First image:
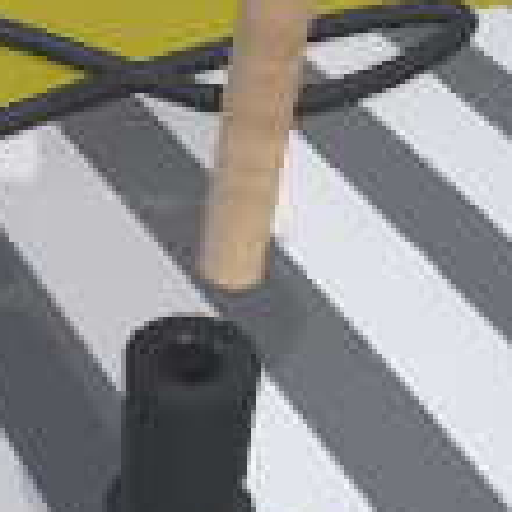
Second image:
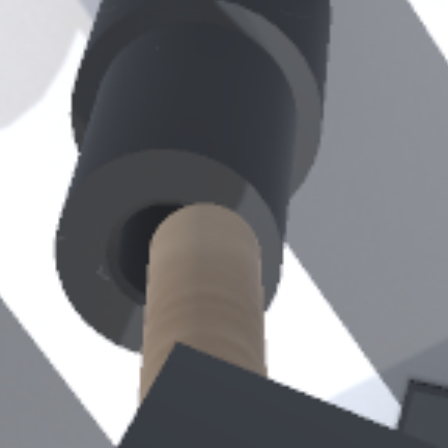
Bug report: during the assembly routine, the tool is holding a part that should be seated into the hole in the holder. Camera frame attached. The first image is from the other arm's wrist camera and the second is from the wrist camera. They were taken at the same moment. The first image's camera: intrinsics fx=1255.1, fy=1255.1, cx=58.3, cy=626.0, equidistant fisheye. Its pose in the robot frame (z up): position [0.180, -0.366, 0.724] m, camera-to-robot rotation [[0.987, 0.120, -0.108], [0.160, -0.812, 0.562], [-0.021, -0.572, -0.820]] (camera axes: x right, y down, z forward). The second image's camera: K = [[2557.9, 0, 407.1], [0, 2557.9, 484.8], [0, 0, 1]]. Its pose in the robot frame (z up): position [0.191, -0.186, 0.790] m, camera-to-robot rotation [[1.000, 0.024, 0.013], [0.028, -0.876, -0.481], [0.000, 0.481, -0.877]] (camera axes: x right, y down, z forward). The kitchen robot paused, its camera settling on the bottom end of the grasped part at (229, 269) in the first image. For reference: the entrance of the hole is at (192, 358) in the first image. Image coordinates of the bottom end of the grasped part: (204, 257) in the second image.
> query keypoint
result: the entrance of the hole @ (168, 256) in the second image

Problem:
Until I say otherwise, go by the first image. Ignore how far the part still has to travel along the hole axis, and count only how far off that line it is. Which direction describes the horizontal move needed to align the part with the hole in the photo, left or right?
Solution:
Left

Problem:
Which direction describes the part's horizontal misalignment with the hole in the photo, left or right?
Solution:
Right

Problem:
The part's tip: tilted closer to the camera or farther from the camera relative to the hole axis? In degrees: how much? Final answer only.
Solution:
Closer, 6°

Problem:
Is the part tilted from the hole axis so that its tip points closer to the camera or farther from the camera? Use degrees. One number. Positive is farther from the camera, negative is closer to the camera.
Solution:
-6
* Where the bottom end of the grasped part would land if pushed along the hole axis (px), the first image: (223, 336)
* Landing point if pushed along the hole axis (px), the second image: (215, 198)
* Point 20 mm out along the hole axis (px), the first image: (202, 220)
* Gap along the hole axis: 10.2 mm

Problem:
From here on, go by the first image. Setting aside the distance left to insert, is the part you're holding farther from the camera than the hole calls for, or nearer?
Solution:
Farther

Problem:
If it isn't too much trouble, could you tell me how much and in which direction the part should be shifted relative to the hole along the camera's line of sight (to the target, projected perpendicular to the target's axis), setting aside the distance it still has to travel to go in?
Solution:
4.4 mm toward the camera
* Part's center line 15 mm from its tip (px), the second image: (204, 331)
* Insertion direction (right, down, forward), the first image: [0.02, 0.57, 0.82]
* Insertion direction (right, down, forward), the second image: [0.00, -0.48, 0.88]

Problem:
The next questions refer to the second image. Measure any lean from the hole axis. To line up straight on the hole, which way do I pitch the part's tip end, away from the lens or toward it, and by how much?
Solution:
Toward the lens, 7°

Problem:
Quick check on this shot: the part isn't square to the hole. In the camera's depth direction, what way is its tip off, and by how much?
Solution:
Away from the camera, 7°
